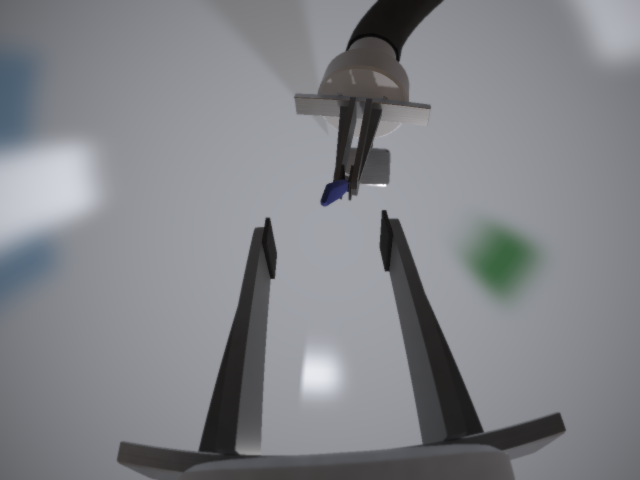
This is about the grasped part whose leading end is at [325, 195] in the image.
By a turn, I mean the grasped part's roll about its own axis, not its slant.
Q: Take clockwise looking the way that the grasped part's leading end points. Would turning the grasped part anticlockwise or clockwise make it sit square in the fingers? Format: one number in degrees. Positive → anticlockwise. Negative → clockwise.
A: -15.2
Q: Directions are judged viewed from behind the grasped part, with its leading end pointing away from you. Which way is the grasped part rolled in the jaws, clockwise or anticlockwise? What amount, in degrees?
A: Anticlockwise, 15.2°
